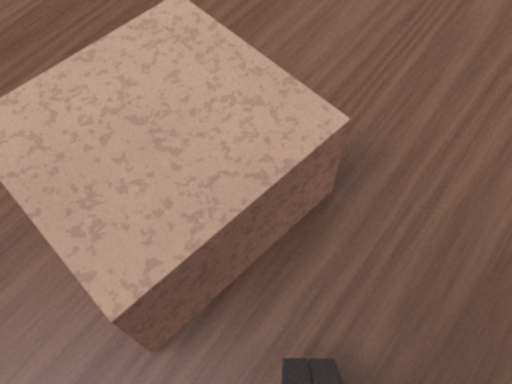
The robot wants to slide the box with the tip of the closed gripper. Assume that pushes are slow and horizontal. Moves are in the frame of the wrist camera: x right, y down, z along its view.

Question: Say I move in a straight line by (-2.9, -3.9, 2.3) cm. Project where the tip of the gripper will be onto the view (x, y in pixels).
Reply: (197, 214)

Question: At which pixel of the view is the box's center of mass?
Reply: (166, 161)

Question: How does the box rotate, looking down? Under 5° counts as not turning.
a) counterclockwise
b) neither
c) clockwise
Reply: b
